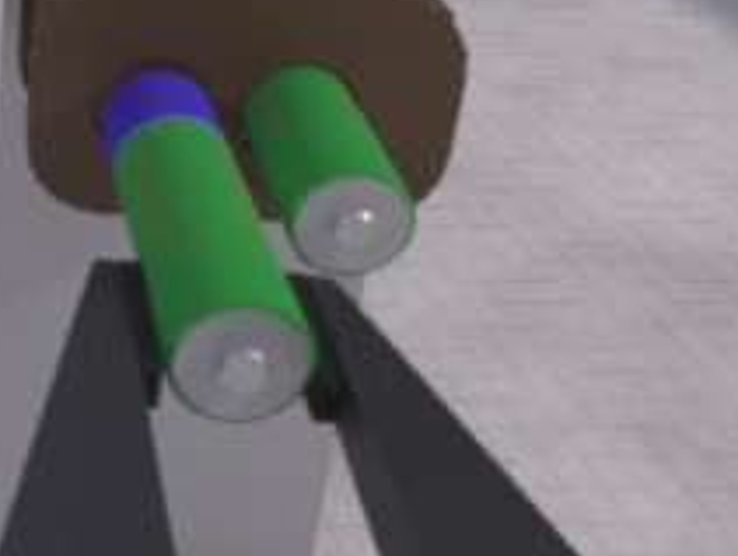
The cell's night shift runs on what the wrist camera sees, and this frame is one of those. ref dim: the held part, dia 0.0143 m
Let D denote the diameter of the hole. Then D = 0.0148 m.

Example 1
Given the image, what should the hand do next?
It's lined up and straight, so guide it straight in.

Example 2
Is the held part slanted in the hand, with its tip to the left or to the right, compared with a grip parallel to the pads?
Left
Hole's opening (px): (154, 111)
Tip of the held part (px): (155, 119)
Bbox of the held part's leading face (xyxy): [101, 70, 210, 166]
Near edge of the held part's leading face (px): (142, 73)
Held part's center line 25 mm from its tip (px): (191, 222)
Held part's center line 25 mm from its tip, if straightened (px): (187, 226)
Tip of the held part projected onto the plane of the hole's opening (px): (154, 113)
